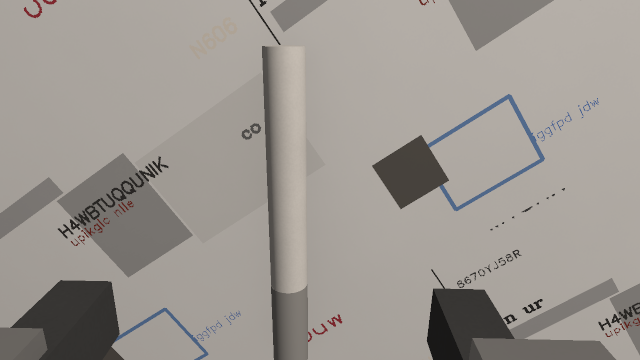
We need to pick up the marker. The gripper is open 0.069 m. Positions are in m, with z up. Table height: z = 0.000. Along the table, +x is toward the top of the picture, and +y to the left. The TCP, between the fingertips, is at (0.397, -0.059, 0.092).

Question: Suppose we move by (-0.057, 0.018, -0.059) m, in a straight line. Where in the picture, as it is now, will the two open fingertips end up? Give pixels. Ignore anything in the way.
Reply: (162, 338) and (337, 342)

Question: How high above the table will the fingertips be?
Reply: 0.033 m

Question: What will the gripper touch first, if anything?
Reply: Nothing
